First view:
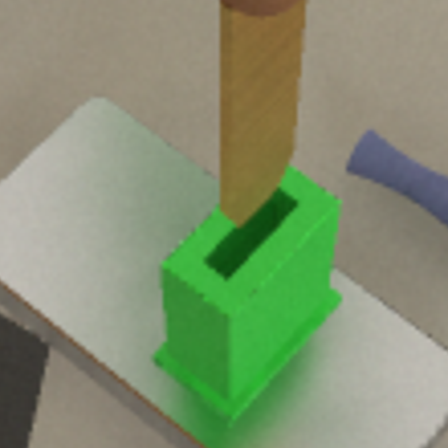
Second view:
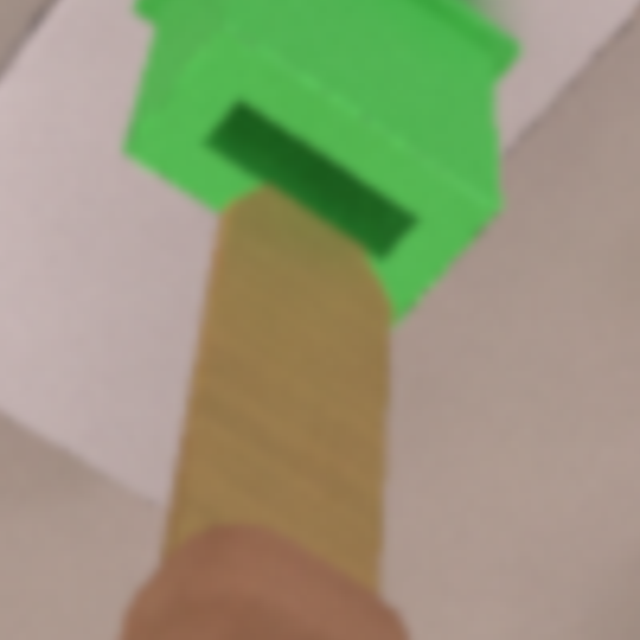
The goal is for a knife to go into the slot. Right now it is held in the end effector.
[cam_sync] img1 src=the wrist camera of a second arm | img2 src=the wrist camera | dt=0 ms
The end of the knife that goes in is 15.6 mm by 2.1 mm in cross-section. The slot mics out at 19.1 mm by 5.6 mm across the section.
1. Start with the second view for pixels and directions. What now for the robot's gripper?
It's lined up and straight, so push it straight in.
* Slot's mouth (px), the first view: (251, 231)
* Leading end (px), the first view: (256, 206)
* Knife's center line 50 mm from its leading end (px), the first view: (263, 23)
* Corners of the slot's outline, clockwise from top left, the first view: (275, 184), (300, 203), (227, 280), (201, 261)
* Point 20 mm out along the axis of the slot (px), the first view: (253, 172)
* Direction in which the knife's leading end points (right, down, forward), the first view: [0.00, 0.44, 0.90]
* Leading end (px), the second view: (310, 220)
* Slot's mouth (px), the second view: (311, 180)
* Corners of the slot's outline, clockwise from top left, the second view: (238, 97), (421, 219), (382, 263), (200, 144)
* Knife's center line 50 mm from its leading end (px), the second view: (278, 528)
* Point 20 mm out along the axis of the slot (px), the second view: (301, 279)
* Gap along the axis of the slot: 0.0096 m
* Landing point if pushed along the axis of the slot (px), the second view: (315, 174)
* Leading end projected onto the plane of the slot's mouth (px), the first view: (255, 233)
